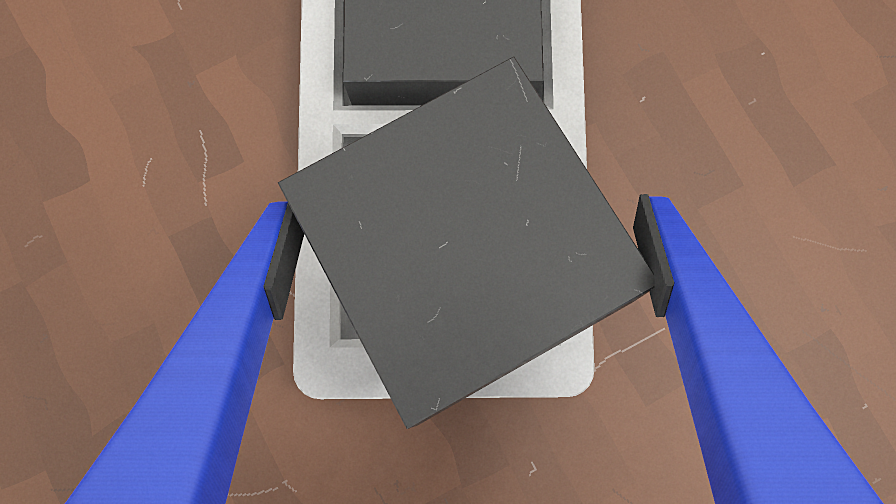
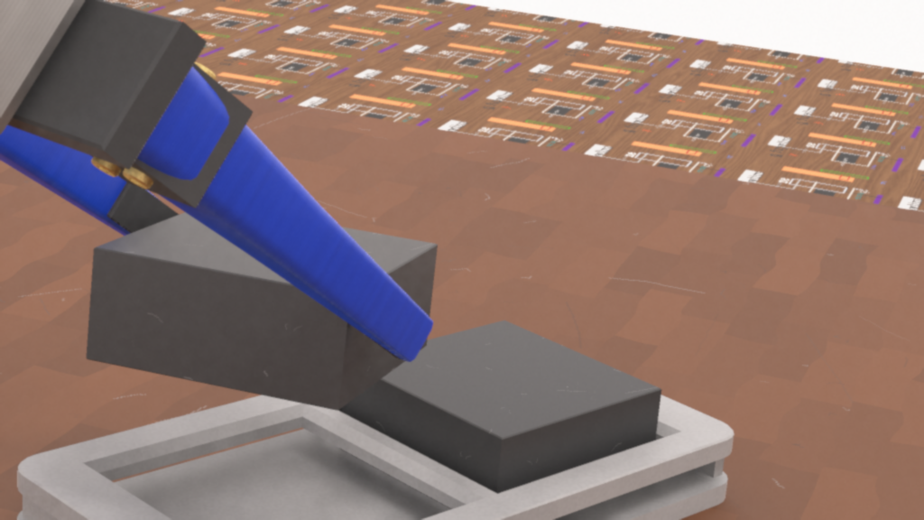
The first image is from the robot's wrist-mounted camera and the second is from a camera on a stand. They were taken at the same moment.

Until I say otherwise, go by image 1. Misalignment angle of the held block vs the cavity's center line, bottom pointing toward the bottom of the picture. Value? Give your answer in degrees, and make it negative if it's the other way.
5
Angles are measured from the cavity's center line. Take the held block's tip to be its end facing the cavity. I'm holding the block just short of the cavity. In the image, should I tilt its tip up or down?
Up
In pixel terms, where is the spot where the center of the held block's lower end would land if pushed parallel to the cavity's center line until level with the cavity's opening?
(461, 273)
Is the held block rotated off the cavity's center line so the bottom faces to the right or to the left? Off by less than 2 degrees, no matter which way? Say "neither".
right
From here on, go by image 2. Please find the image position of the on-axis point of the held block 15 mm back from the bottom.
(270, 275)
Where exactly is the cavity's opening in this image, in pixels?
(283, 480)
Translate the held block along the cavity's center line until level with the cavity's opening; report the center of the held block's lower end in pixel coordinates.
(255, 500)
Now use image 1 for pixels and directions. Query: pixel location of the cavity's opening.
(444, 232)
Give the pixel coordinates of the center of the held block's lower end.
(465, 257)
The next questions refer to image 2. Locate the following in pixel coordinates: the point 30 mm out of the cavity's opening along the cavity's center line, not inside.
(292, 337)
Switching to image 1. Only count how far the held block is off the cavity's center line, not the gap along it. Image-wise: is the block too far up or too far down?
Too far down
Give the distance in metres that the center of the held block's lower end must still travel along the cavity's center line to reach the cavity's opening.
0.0304 m
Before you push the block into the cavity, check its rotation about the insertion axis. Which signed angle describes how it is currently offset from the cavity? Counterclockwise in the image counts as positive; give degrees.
+29°
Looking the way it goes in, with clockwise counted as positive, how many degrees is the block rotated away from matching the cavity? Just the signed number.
-29
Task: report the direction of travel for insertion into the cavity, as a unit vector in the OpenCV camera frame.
[-0.01, 0.14, 0.99]
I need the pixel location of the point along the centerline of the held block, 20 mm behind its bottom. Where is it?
(463, 232)
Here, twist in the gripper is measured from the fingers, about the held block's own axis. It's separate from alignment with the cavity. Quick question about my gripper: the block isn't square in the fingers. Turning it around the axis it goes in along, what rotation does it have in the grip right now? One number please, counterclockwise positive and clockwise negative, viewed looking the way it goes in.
29°
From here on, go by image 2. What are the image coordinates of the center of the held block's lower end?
(263, 352)
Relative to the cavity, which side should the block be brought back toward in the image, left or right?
Right
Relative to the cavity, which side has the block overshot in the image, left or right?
Left
